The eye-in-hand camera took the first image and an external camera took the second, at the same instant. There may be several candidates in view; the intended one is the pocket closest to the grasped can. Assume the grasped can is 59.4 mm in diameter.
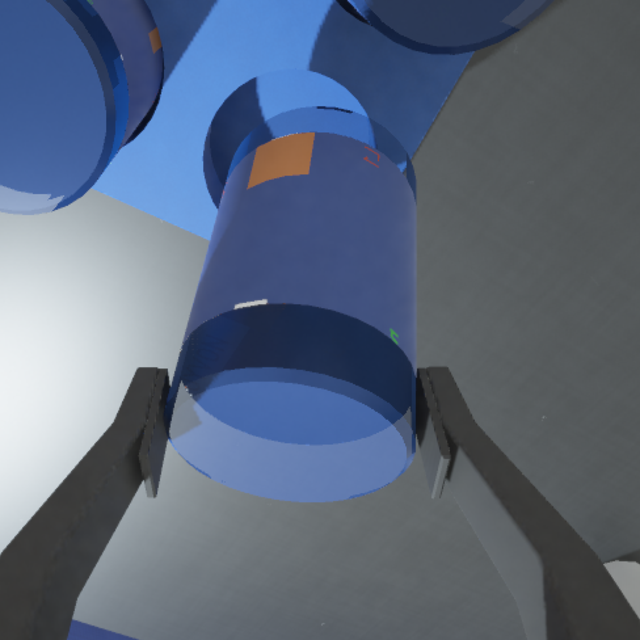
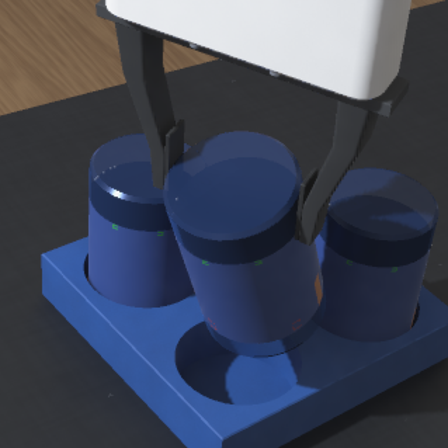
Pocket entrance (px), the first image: [289, 166]
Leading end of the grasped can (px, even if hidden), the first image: [321, 191]
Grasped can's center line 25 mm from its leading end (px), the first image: [313, 245]
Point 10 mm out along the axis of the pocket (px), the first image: [290, 174]
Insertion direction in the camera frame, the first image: [0.01, -0.60, 0.80]
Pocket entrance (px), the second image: [238, 359]
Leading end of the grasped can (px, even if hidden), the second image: [265, 307]
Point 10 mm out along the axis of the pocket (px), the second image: [240, 344]
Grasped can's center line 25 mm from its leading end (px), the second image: [257, 277]
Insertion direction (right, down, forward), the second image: [-0.12, 0.73, 0.67]
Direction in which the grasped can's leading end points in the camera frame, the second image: [0.14, 0.54, 0.83]
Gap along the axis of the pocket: 37 mm
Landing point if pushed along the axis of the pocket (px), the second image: [258, 362]
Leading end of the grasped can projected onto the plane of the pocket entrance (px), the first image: [315, 157]

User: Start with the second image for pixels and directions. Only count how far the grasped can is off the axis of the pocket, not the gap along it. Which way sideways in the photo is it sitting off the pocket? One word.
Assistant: right

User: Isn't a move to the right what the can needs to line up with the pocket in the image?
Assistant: No

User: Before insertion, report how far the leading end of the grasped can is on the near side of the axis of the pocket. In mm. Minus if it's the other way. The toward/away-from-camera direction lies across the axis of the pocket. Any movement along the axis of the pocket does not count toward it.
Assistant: 0

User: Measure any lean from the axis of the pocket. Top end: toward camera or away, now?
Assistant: toward

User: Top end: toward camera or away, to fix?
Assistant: away

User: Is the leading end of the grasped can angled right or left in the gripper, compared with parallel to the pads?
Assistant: Right

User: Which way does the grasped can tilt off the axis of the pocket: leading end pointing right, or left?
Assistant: Right

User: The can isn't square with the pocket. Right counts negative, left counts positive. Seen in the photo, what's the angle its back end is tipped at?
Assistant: 13°
